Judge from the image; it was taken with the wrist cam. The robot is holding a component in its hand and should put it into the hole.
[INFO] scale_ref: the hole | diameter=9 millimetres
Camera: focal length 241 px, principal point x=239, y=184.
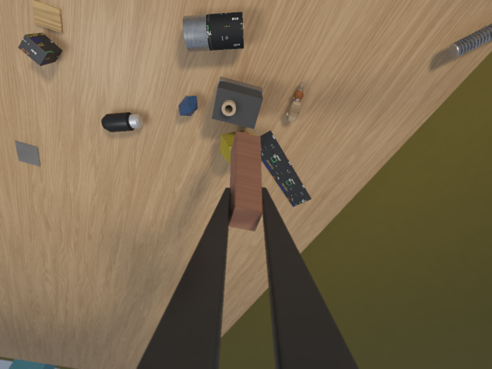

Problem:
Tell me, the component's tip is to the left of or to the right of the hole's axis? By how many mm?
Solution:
right, 19.4 mm

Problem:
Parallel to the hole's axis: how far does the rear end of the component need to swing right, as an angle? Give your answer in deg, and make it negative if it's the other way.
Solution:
0

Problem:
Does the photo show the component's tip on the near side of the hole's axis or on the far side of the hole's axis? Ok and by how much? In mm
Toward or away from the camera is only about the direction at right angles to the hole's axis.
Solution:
far side, 10.9 mm

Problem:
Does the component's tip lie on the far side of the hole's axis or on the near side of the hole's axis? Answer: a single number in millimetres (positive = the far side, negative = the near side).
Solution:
10.9

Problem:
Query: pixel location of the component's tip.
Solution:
x=245, y=135

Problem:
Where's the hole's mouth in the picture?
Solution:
x=228, y=109

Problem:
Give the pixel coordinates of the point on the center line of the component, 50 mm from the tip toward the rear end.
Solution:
x=245, y=160

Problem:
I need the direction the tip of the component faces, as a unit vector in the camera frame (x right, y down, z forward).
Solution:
[0.02, -0.59, 0.81]

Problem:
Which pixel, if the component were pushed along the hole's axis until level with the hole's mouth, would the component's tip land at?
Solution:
x=245, y=119
